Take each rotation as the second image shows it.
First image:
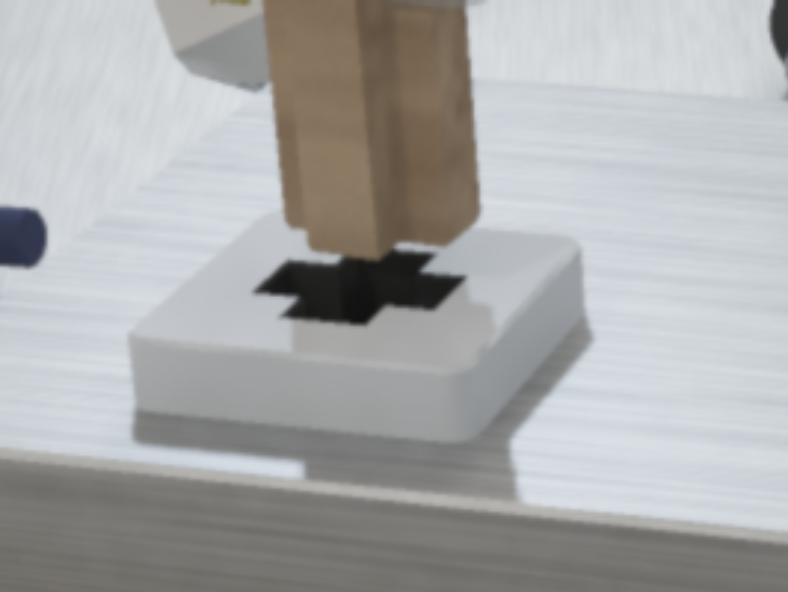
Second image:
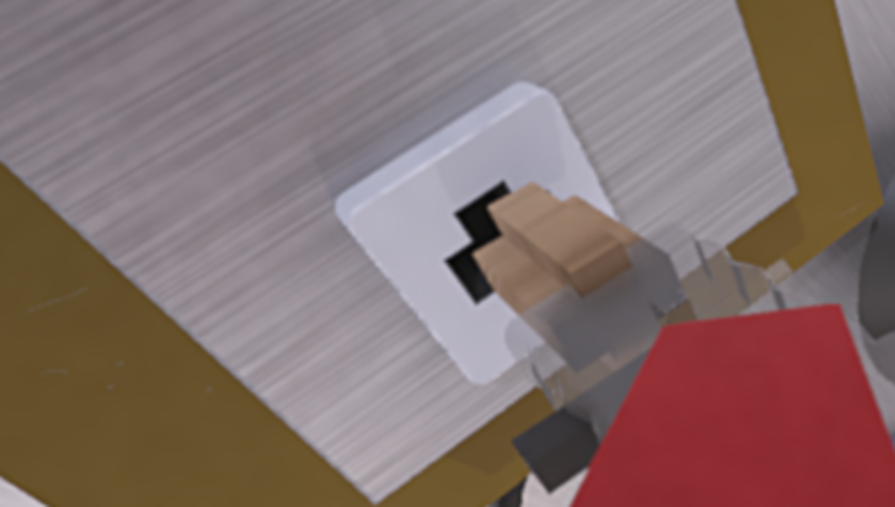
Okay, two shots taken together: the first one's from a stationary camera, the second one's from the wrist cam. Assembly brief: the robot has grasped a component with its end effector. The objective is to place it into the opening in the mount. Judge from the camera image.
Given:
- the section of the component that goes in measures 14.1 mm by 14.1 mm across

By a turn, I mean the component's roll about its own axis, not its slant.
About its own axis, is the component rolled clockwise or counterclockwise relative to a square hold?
counterclockwise
